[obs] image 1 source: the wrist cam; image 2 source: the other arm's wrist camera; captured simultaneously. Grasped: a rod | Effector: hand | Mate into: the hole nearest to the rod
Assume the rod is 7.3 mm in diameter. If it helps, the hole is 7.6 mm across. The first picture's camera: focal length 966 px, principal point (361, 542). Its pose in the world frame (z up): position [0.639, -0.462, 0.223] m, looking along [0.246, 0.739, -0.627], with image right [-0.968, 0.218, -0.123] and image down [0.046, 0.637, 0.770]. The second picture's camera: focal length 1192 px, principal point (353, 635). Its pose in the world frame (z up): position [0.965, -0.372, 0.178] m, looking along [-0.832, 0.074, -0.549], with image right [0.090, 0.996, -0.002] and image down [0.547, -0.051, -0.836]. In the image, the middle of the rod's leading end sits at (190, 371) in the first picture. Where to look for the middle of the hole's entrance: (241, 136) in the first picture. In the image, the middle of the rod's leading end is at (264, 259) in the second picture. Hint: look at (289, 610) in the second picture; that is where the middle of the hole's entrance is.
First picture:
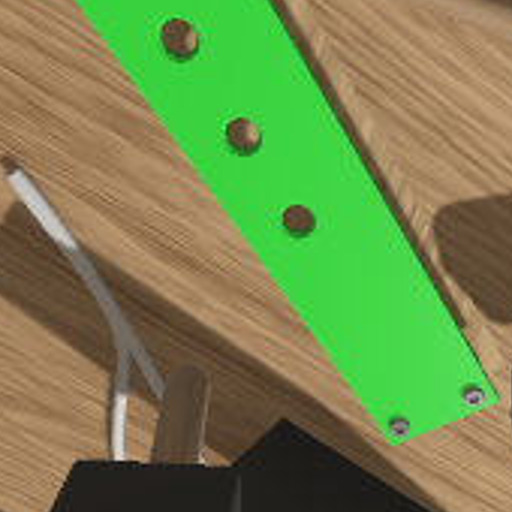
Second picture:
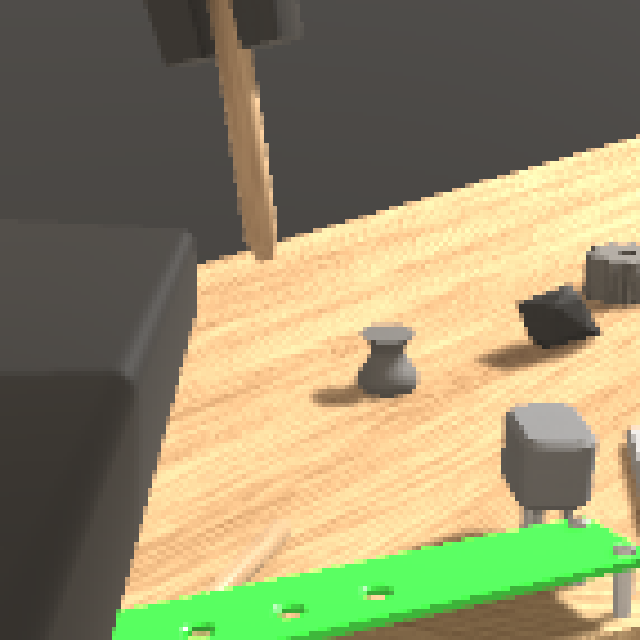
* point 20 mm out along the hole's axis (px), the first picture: (232, 179)
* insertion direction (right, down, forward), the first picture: [0.01, -0.73, 0.68]
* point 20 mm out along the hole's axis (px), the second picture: (283, 535)
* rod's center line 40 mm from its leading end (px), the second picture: (234, 55)
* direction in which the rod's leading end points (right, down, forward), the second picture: [0.13, 0.91, 0.39]
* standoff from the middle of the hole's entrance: 84 mm
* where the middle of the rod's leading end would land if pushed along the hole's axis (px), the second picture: (293, 612)
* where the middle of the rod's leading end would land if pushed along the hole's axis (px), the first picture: (238, 141)

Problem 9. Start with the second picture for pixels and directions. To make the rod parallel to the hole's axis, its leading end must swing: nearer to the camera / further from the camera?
further

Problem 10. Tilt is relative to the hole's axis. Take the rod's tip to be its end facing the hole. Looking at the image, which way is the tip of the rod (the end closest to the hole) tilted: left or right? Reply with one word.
right

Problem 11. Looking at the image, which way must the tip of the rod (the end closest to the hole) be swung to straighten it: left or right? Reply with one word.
left
